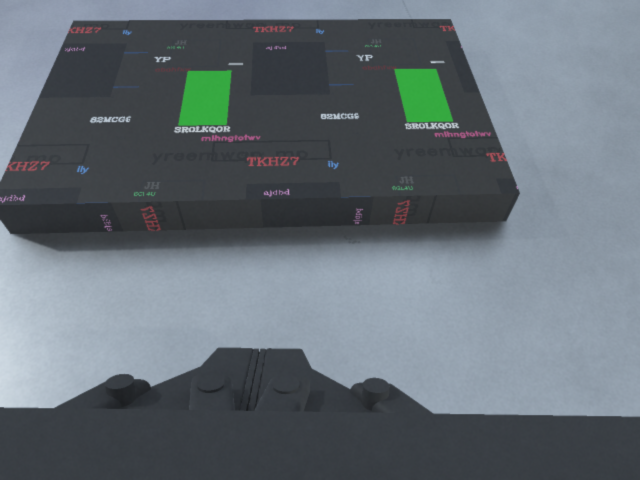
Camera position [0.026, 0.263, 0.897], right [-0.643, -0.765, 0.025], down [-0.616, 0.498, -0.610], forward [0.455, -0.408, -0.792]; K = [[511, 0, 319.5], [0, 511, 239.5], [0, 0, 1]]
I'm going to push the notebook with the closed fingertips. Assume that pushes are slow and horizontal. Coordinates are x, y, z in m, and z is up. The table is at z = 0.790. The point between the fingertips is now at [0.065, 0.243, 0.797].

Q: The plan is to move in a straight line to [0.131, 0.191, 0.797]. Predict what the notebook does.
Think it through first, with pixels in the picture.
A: The push goes from [260, 373] to [268, 111].
In the picture, it goes mostly up.
The center of mass is at [265, 109].
The push's line passes through the center of mass.
Pushing up, through the center of mass, slides it with almost no turn.
Answer: It slides along with almost no turn.
